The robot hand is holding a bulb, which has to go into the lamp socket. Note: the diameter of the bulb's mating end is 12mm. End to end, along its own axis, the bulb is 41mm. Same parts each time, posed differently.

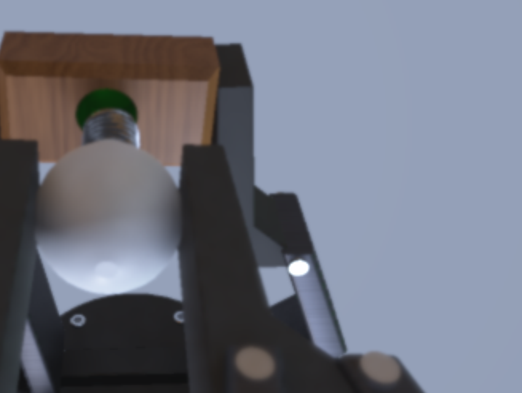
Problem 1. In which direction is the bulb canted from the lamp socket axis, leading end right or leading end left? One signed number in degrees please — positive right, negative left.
0.0

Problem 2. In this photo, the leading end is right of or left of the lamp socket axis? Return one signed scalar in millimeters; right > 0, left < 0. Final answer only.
1

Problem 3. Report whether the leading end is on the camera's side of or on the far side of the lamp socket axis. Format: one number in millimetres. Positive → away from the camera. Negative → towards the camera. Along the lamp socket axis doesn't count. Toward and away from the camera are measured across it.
2
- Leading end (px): (110, 130)
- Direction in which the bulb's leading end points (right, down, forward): [0.02, -0.55, 0.83]
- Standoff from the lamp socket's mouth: 3 mm

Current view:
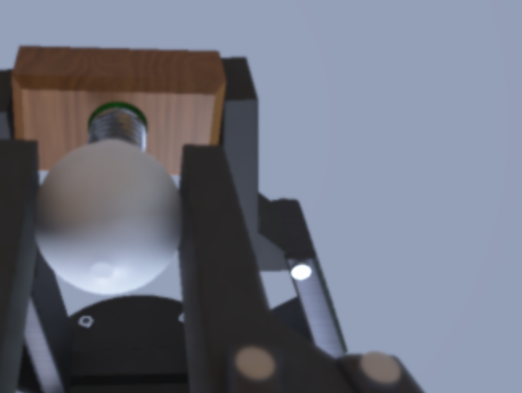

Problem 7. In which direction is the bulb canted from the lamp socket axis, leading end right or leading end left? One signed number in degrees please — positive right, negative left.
3.1

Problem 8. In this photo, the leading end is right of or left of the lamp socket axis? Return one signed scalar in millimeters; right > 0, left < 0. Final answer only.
0

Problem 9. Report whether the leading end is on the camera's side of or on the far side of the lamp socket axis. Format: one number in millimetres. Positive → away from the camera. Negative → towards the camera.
-4
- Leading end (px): (117, 130)
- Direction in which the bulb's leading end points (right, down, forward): [0.08, -0.56, 0.83]
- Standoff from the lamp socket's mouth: 7 mm
